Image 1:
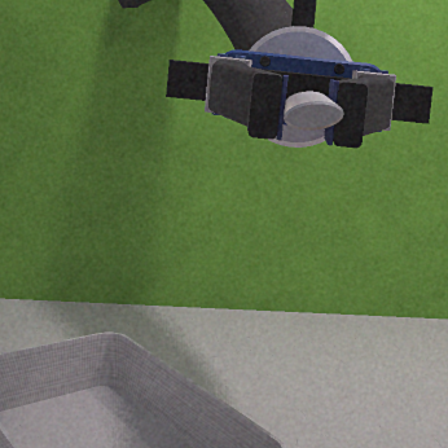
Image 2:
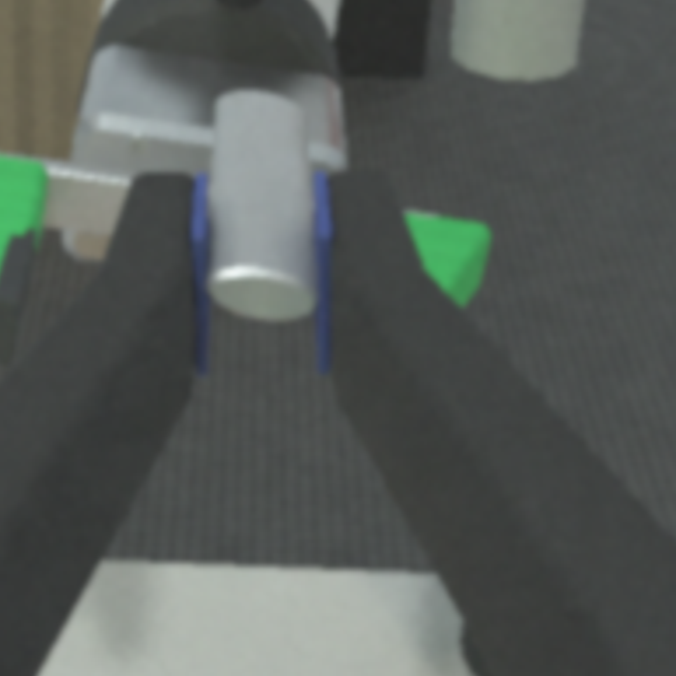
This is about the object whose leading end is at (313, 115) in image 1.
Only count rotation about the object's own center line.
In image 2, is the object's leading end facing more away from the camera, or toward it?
away
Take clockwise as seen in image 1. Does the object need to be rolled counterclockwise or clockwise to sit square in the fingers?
clockwise
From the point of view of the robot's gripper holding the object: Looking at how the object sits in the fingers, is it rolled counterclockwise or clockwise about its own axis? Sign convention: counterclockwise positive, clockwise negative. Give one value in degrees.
-11
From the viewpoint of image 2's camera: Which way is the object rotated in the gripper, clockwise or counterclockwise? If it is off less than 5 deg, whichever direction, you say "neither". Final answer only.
clockwise
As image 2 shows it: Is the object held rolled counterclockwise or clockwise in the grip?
clockwise
